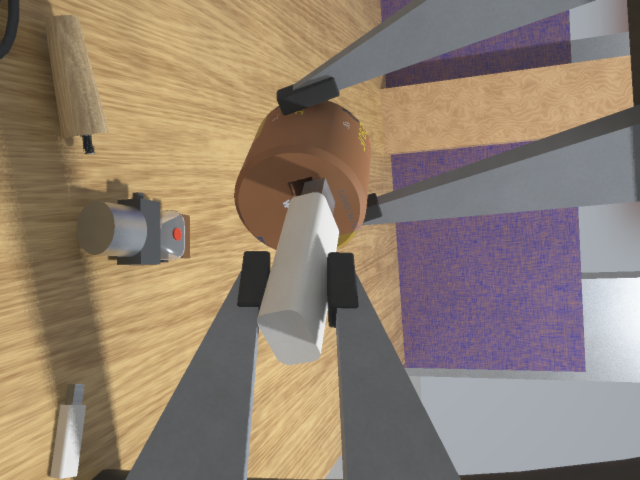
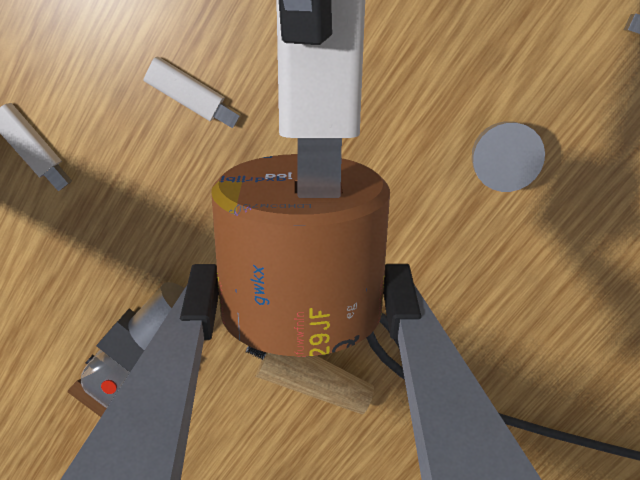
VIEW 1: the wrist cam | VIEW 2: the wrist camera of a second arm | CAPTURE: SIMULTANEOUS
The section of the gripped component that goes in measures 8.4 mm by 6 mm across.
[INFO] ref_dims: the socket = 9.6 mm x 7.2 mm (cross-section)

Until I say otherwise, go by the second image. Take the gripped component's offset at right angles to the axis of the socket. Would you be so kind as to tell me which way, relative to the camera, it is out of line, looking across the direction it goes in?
Toward the camera

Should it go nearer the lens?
No

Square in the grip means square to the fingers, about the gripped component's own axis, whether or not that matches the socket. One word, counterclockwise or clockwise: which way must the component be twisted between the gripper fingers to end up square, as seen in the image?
clockwise

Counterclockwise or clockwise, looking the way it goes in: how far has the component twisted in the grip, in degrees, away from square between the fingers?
counterclockwise, 22 degrees

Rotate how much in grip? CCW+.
-22°
